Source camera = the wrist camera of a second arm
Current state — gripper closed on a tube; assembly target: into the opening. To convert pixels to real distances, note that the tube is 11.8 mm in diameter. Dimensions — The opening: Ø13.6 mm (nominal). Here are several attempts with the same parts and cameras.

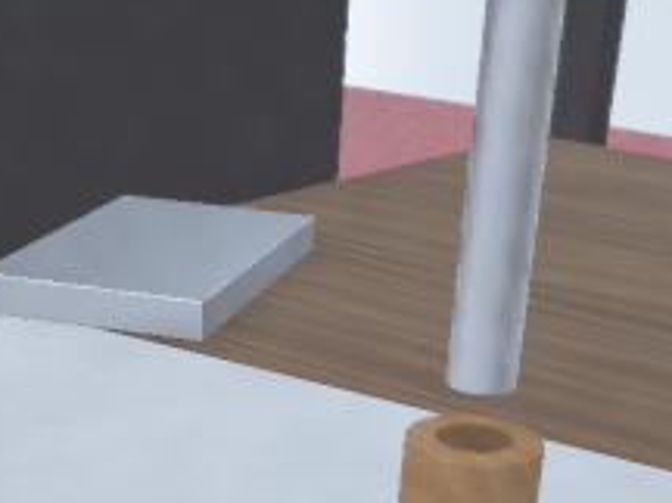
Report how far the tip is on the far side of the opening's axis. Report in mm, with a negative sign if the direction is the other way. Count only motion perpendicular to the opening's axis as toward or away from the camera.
0.0

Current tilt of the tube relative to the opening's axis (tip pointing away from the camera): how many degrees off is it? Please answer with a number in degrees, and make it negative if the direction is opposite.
0
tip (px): (480,383)
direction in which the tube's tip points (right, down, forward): [-0.03, 0.88, 0.47]

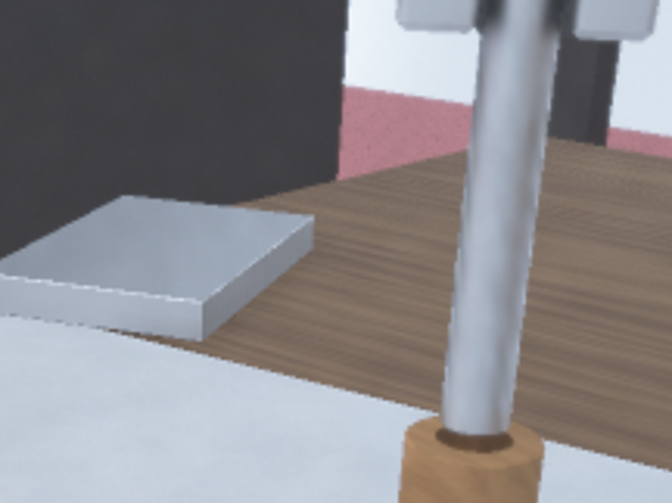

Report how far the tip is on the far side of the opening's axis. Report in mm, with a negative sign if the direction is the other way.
-0.8

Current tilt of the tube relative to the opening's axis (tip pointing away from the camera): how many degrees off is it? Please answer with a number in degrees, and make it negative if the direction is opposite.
0
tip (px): (474,422)
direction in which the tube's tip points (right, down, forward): [-0.03, 0.88, 0.47]

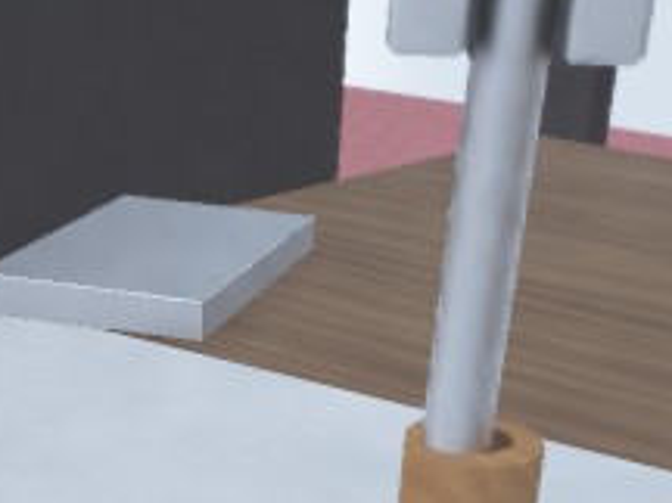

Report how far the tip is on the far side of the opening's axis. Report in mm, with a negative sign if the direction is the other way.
-3.3

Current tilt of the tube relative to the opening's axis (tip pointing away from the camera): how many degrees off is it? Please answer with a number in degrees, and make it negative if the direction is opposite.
+1
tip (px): (455,441)
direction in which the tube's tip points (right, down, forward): [-0.05, 0.87, 0.48]
